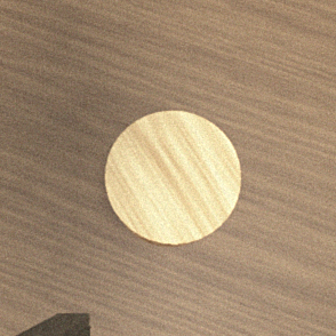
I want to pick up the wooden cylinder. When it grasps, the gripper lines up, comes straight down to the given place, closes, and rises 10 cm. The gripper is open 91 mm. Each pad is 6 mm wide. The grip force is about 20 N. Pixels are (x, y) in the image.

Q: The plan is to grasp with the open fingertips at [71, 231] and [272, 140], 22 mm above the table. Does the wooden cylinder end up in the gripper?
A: Yes
